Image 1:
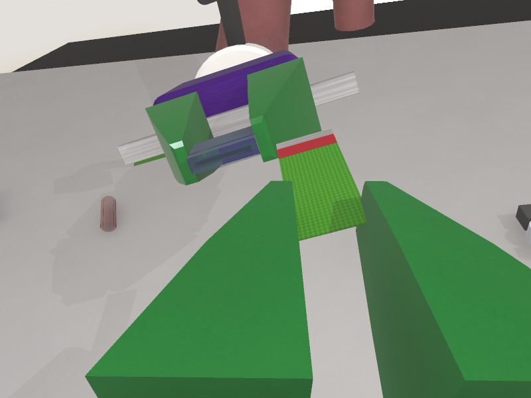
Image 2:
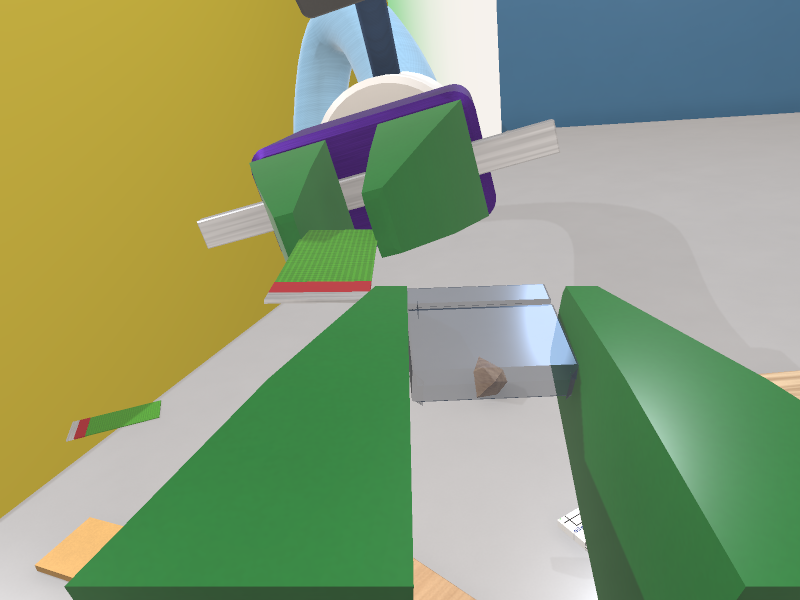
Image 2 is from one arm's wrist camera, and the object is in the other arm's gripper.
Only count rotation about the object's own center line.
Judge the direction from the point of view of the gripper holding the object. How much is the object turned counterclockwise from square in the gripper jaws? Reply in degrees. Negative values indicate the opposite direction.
16
